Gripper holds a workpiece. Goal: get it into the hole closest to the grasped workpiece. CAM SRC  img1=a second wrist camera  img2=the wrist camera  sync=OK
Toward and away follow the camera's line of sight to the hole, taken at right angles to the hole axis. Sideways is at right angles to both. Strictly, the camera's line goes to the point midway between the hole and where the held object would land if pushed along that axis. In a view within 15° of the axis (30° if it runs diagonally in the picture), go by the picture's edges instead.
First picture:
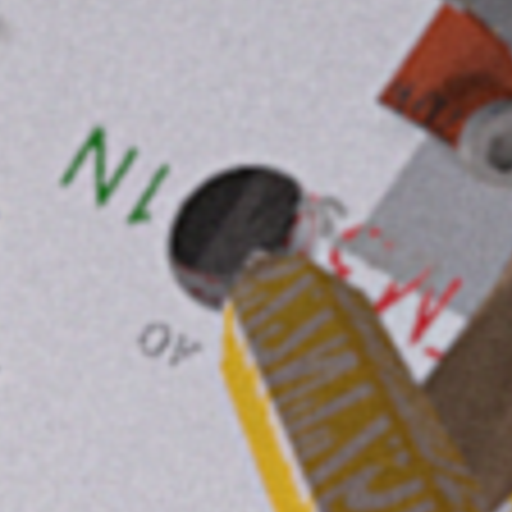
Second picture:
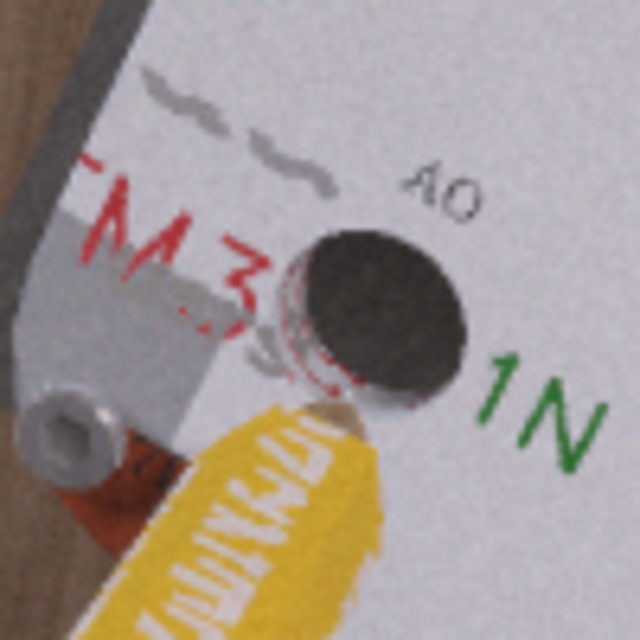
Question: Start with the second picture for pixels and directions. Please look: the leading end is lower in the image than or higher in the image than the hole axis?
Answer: Lower

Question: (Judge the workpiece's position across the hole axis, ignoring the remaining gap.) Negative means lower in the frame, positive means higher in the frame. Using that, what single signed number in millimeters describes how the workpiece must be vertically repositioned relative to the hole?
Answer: +2 mm

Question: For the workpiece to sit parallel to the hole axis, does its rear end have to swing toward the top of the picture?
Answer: Yes

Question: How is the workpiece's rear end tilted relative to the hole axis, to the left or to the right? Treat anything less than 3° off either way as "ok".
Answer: ok

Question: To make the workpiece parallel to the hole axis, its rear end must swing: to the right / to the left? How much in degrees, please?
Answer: 2° left

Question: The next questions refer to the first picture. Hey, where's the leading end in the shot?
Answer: [257, 258]

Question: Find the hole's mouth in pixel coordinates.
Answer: [243, 240]

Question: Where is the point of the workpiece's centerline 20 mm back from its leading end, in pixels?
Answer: [308, 366]

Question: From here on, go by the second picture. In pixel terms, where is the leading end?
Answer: [349, 403]

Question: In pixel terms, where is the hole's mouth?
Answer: [369, 326]

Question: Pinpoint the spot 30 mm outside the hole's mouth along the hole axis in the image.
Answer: [216, 472]

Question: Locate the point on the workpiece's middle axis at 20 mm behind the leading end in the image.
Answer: [268, 539]

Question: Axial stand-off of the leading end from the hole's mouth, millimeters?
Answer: 9 mm

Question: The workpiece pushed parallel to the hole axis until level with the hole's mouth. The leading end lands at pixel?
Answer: [387, 365]

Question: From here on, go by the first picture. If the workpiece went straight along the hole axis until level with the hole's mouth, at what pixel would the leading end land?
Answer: [234, 210]
